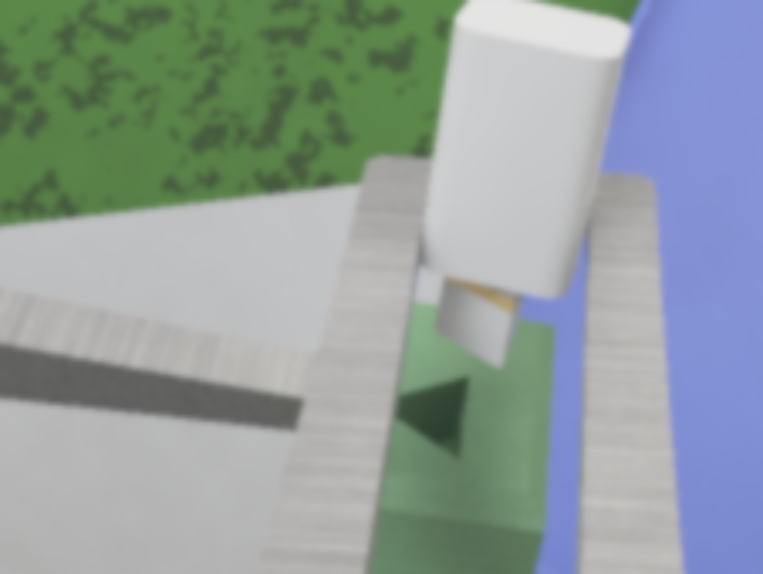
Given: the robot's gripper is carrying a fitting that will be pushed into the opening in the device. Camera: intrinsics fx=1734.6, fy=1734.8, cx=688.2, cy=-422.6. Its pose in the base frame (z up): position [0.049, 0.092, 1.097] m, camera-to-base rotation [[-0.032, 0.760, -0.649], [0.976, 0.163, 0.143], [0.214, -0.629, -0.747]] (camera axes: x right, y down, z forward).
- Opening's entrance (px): (433, 411)
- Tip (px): (483, 343)
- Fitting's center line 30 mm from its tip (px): (539, 53)
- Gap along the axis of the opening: 10.6 mm
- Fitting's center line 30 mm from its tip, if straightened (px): (542, 95)
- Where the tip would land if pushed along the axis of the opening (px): (464, 424)
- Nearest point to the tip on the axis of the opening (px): (452, 330)
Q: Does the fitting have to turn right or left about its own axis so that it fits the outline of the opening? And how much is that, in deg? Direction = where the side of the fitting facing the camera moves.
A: Right, 10°
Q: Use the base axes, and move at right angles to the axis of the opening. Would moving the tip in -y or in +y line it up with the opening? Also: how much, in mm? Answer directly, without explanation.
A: -y, 3.2 mm
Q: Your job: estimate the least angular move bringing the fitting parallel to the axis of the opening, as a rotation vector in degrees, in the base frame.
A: [0, 17, 0]
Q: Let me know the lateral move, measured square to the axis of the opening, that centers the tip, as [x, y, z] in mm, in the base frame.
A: [-1.1, -3.2, -0.6]
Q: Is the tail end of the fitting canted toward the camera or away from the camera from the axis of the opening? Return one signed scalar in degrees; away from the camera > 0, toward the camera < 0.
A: 17
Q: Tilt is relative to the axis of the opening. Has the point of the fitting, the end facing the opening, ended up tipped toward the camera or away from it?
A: Toward the camera
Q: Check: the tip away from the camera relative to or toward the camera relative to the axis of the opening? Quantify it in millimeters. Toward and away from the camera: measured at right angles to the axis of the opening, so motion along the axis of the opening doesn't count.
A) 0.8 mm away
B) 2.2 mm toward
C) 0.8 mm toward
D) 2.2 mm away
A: C
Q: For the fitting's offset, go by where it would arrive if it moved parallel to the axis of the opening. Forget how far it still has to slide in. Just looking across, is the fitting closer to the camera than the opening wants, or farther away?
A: closer
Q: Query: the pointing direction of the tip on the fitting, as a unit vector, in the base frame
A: [0.73, -0.02, -0.68]
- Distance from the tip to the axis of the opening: 3.5 mm
